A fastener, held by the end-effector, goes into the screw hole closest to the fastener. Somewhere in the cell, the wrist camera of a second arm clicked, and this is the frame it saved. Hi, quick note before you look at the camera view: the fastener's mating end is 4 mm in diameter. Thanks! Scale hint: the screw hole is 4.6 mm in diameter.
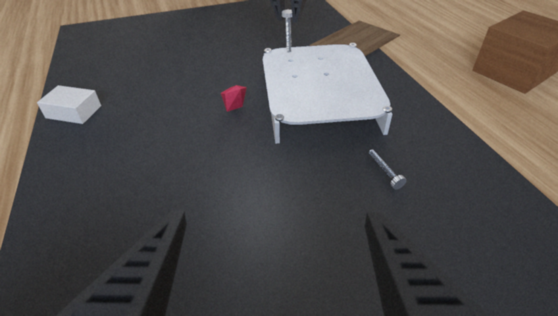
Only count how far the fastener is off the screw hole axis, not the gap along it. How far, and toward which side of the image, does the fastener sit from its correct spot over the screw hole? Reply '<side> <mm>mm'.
left 2mm
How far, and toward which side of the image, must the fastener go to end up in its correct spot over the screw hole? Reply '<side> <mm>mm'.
right 2mm
